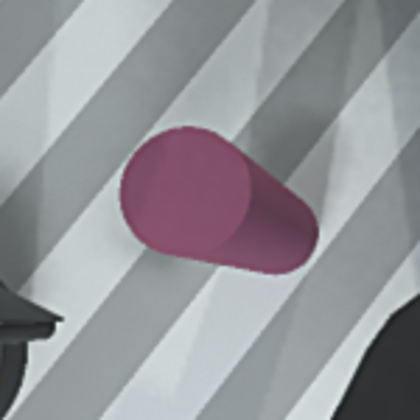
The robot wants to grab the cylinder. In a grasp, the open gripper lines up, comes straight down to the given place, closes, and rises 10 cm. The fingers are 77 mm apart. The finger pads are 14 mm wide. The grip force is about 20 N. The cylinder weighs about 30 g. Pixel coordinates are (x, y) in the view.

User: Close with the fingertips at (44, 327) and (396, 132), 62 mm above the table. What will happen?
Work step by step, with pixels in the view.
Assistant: Way in: clear.
The fingers overlap it by 23 mm from their tips.
Width at the pads: 21 mm
Once gripped, the pads press on it head-on.
Weight: about 30 g
Center of mass: (241, 216), 5 mm horizontally from the middle of where it's gripped
The pads can hold that.
Answer: It's held firmly, and lifts cleanly.
